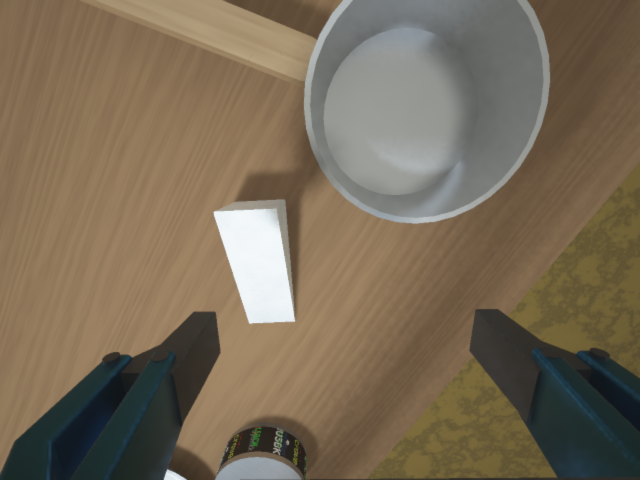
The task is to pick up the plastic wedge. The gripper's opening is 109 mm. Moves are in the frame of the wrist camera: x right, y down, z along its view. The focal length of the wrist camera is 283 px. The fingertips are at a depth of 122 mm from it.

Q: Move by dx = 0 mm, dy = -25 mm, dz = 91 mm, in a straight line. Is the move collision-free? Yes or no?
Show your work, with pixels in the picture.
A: Path of the gripper's tip: (345, 331) to (334, 258)
Height above the table: 119 mm to 24 mm
After 85 mm, a finger hits the plastic wedge at (245, 250).
Answer: No

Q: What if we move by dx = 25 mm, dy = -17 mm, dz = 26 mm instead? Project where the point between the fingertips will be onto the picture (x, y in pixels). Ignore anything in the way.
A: (388, 282)

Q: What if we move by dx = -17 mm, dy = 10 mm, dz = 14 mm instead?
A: (306, 342)
